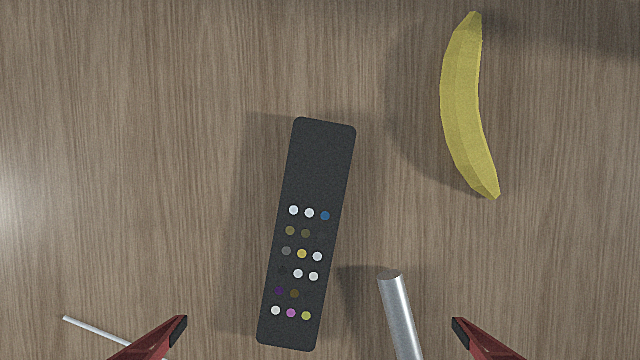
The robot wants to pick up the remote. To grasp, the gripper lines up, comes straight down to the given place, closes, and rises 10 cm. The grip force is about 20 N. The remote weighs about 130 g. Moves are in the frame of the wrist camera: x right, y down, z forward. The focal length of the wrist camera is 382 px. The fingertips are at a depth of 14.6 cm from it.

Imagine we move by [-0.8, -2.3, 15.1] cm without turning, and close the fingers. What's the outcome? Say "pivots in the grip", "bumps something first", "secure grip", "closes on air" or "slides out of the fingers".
secure grip

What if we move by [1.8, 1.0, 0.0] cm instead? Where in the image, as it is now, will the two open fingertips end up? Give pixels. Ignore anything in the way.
[234, 347] and [498, 349]

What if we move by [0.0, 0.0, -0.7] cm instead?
[181, 326] and [457, 329]
